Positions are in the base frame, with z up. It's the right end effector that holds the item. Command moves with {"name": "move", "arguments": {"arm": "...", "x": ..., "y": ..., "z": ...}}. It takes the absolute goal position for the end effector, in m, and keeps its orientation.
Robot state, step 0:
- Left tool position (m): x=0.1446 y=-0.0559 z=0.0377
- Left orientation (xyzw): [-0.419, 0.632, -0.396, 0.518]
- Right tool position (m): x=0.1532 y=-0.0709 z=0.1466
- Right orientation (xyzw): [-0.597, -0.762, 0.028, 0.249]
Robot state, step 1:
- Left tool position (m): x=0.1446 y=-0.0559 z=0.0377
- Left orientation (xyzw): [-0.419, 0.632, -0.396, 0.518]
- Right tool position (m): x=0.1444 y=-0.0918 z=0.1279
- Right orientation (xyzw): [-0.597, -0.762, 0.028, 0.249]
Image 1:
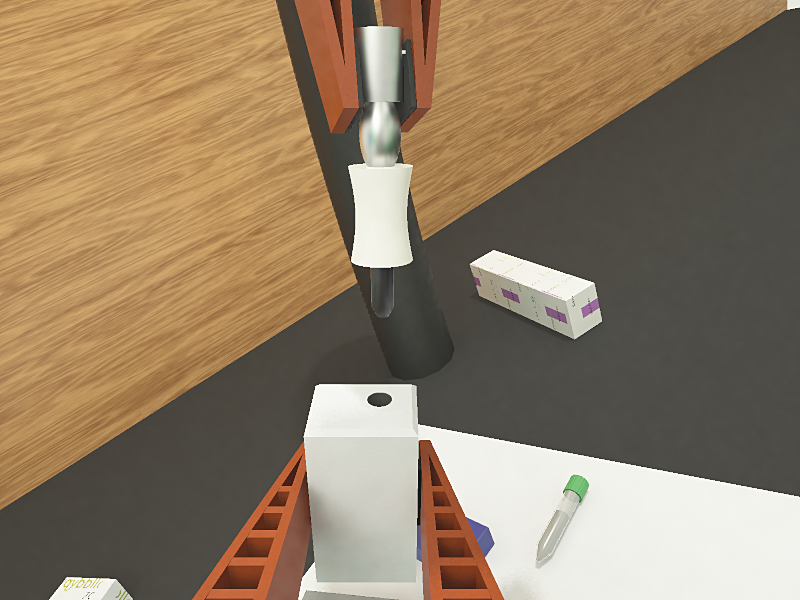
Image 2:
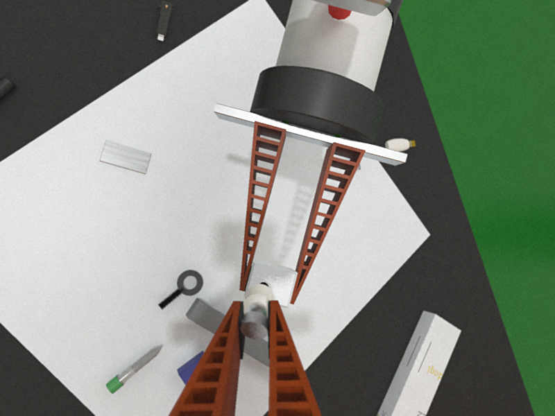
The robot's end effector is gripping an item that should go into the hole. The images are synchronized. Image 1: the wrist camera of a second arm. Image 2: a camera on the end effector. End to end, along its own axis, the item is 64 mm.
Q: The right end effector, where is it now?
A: x=0.1444 y=-0.0918 z=0.1279
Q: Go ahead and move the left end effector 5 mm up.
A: {"name": "move", "arguments": {"arm": "left", "x": 0.1446, "y": -0.0559, "z": 0.0427}}
